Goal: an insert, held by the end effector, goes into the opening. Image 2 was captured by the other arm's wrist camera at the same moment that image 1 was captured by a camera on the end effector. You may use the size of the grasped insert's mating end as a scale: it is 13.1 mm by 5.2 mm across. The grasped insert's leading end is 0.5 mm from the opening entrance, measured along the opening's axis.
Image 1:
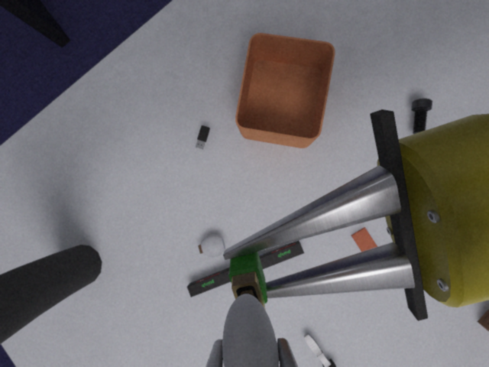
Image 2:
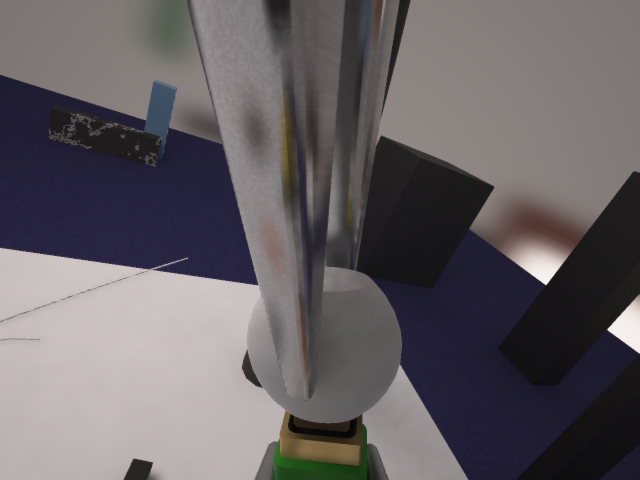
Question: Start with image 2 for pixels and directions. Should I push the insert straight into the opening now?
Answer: Yes. It's lined up and straight, so slide it straight in.
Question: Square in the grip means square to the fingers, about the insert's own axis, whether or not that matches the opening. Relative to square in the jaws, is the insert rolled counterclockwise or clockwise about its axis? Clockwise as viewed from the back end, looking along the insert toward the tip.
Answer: counterclockwise
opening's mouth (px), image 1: (248, 301)
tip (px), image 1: (250, 301)
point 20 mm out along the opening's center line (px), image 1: (249, 342)
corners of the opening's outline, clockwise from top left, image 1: (236, 289), (252, 286), (260, 312), (245, 315)
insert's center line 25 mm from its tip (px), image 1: (251, 357)
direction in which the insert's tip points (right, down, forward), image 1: [-0.01, -0.33, 0.94]
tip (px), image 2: (322, 420)
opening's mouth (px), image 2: (322, 420)
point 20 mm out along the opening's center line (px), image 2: (323, 352)
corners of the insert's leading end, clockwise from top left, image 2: (298, 409), (348, 414), (348, 432), (295, 426)
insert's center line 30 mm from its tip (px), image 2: (323, 313)
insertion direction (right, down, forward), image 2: [-0.01, 0.94, 0.35]
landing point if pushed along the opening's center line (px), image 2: (322, 421)
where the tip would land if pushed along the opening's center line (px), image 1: (249, 300)
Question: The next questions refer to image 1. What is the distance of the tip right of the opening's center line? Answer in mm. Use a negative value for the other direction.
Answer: 0.5
